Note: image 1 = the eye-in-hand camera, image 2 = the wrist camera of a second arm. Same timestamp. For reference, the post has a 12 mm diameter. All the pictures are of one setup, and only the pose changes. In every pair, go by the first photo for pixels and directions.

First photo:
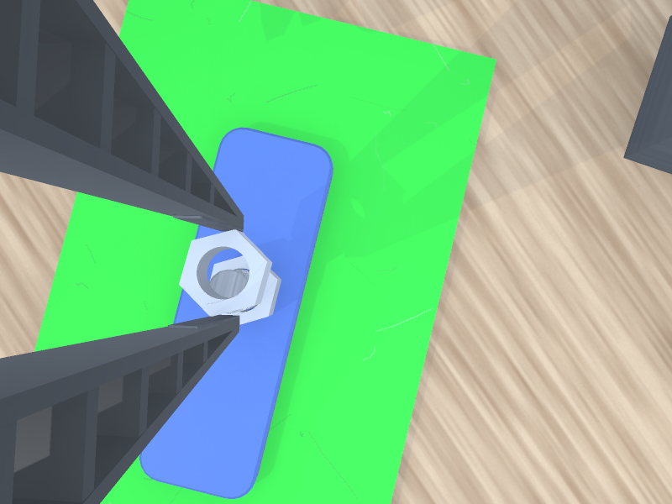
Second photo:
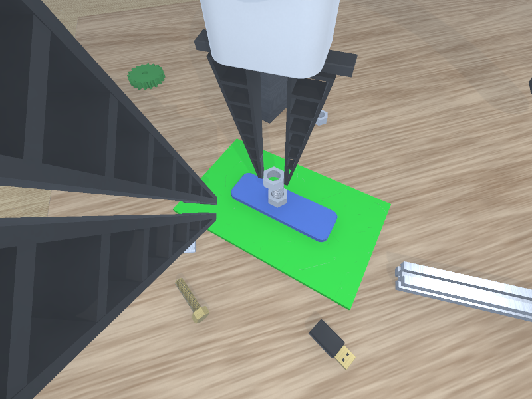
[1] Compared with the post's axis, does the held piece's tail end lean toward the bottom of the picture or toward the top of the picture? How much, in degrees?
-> 0.0 degrees
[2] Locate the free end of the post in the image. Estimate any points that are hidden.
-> (228,291)

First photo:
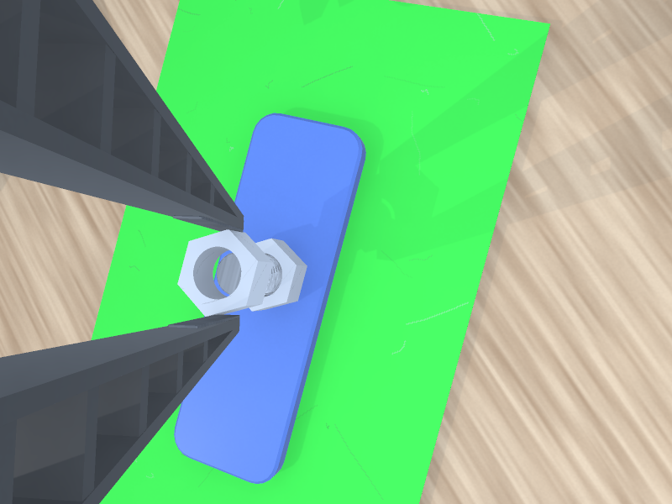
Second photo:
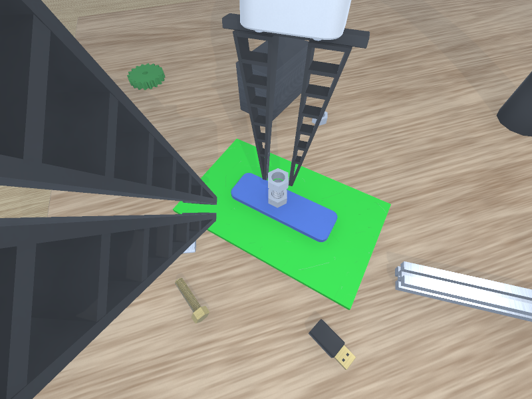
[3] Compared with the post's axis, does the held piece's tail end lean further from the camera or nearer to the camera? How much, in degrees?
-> nearer, 0.1 degrees
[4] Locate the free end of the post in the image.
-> (235,274)

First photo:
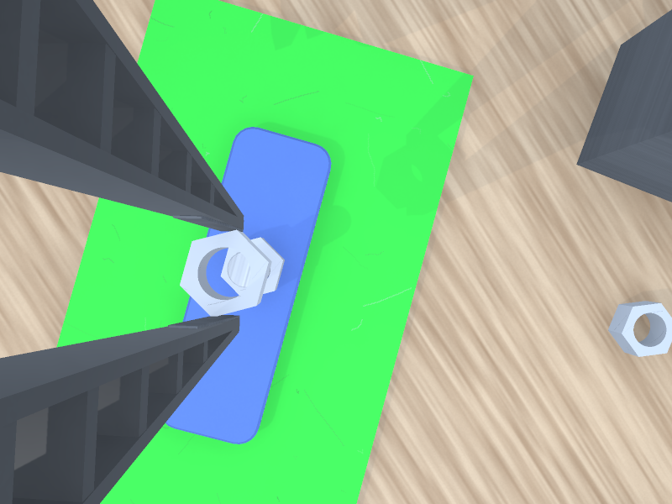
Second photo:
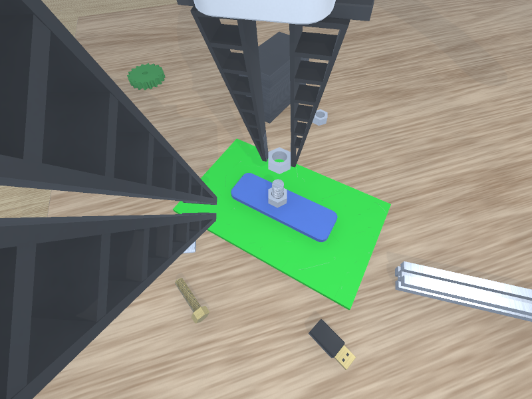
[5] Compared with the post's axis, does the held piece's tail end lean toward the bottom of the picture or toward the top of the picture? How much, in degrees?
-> 0.0 degrees
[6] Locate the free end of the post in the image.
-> (245,269)

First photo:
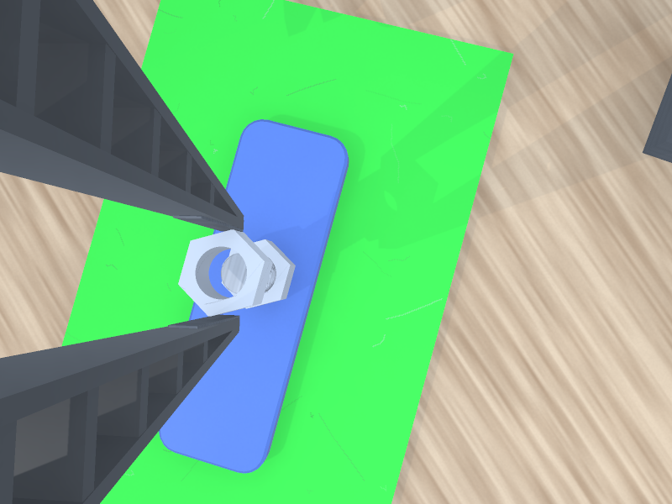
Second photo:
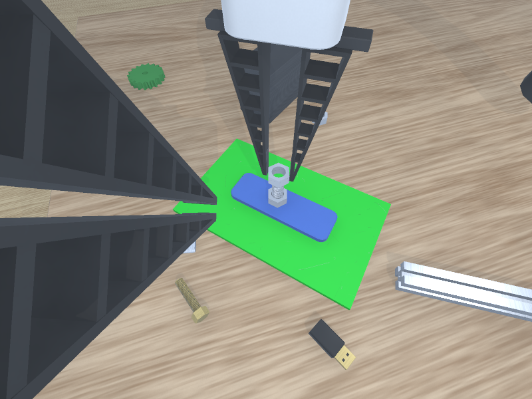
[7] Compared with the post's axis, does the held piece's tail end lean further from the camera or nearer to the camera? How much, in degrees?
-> 0.0 degrees
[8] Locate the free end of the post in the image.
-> (240,273)

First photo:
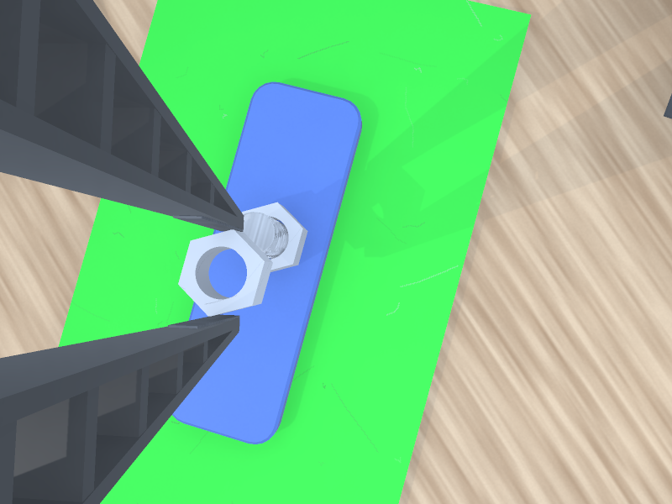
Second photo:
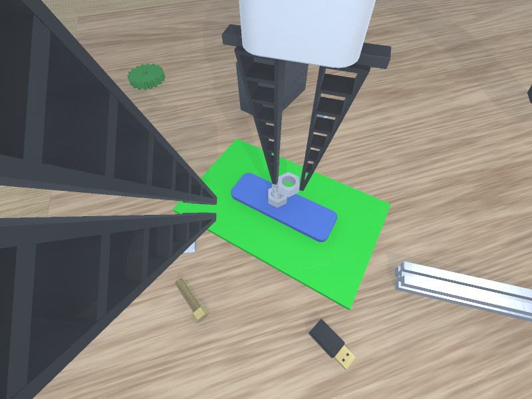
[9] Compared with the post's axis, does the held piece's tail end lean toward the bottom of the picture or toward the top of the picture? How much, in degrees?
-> 0.0 degrees
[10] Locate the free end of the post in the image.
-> (253,233)
